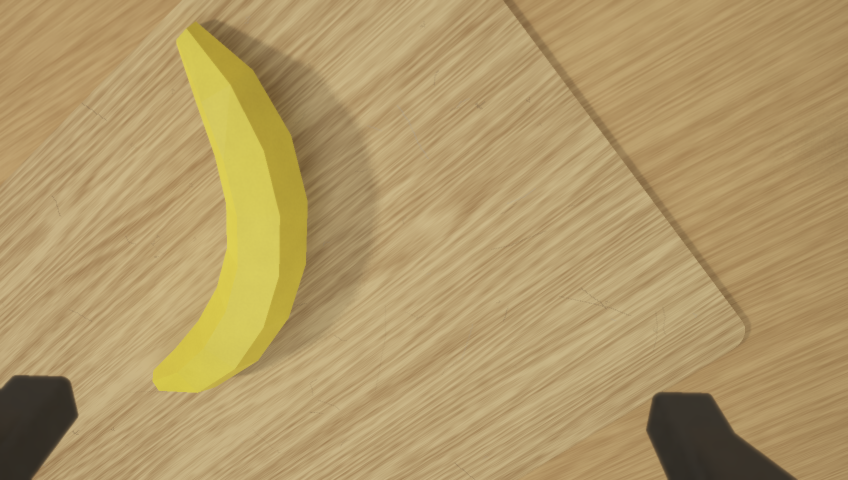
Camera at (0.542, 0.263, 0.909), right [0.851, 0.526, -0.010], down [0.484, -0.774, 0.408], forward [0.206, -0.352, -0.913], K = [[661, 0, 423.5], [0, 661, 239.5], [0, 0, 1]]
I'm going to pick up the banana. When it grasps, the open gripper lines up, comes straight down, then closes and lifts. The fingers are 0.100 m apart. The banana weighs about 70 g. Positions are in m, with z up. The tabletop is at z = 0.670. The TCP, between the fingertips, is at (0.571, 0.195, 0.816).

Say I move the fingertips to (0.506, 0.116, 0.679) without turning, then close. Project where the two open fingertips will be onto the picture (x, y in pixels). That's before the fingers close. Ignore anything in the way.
(18, 244) and (277, 251)

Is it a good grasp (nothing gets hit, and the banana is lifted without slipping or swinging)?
No

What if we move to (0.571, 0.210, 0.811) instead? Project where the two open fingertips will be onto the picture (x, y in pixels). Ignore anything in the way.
(118, 321) and (695, 336)

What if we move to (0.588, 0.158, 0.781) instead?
(159, 442) and (564, 452)

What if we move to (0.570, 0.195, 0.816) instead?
(69, 394) and (642, 408)
